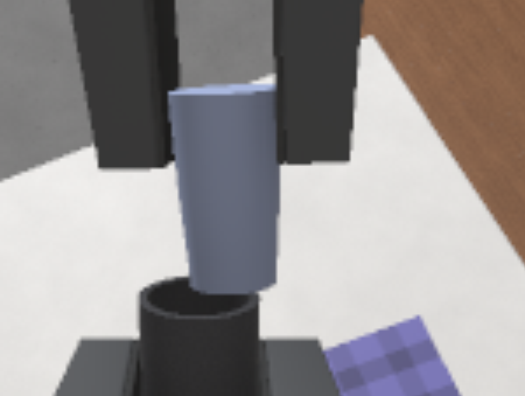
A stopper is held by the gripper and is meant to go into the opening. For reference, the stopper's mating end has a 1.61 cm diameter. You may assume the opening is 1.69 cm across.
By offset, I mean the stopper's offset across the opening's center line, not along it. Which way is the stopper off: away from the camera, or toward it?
away
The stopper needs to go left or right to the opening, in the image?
Left
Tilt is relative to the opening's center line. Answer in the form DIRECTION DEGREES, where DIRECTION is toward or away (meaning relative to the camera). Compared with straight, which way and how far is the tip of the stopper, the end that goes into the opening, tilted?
toward 4.2
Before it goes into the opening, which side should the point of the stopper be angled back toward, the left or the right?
It should be angled back toward the left.
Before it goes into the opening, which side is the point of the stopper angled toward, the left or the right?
It's angled toward the right.
